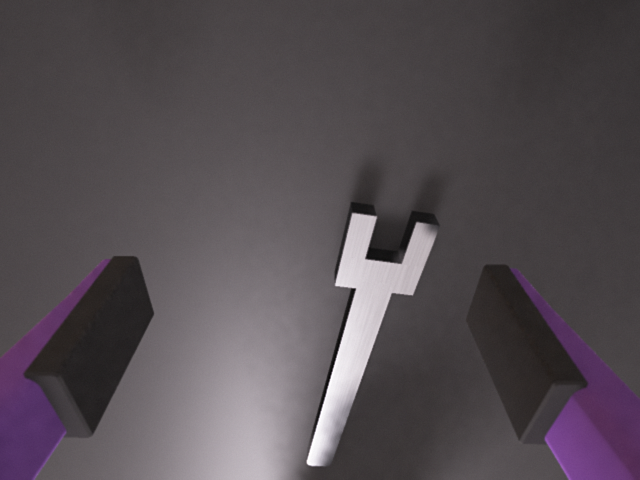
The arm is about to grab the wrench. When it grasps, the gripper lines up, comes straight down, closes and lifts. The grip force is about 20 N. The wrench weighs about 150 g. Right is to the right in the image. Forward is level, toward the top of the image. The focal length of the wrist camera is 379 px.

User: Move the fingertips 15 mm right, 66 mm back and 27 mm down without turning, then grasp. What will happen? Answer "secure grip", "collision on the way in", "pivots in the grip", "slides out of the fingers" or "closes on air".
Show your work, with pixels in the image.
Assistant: Open fingertips: (242, 361) and (453, 364)
Their height above the table: 5 mm
Way in: clear.
The fingers overlap it by 3 mm from their tips.
Width at the pads: 15 mm
Once gripped, the pads press on it head-on.
Weight: about 150 g
Center of mass: (350, 356), 3 mm horizontally from the middle of where it's gripped
The pads can hold that.
Answer: secure grip
